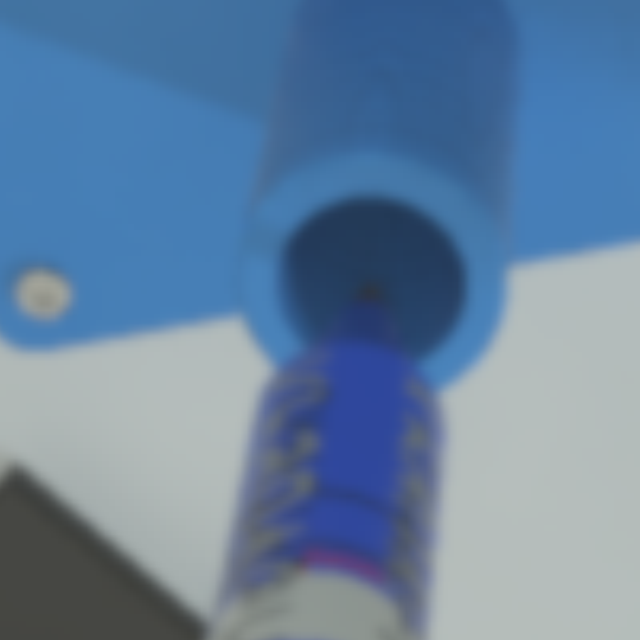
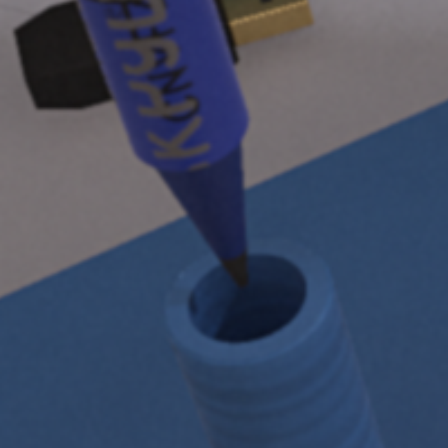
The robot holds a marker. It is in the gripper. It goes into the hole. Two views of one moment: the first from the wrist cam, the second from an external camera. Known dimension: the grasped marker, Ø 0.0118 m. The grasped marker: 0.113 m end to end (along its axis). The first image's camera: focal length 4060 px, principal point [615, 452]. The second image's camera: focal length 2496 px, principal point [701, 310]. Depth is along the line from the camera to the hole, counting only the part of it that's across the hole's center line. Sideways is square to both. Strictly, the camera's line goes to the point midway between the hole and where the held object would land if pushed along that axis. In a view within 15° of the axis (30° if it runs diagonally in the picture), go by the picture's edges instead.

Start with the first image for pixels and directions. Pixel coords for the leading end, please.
[369, 292]
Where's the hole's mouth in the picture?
[371, 285]
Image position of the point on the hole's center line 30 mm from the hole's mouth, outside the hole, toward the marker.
[343, 476]
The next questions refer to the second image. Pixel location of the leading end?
[242, 283]
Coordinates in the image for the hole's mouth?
[247, 297]
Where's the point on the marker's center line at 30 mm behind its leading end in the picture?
[169, 70]
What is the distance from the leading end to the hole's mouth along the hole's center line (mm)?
2 mm
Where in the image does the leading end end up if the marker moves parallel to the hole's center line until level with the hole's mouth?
[246, 296]
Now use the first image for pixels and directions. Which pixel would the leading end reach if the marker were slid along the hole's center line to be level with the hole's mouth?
[371, 281]
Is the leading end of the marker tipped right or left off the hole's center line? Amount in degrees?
0.0 degrees
